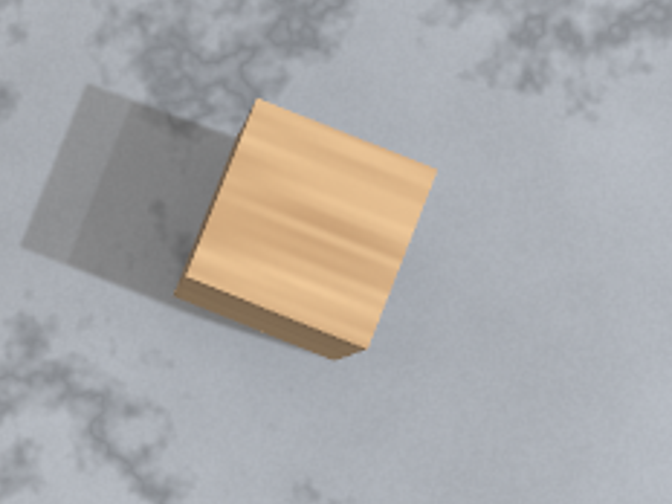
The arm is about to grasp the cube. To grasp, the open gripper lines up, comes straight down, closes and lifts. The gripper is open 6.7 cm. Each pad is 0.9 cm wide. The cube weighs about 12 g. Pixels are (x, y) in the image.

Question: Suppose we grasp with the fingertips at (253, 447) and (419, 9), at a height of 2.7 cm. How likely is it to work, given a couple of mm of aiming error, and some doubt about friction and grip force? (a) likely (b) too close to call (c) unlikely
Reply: b
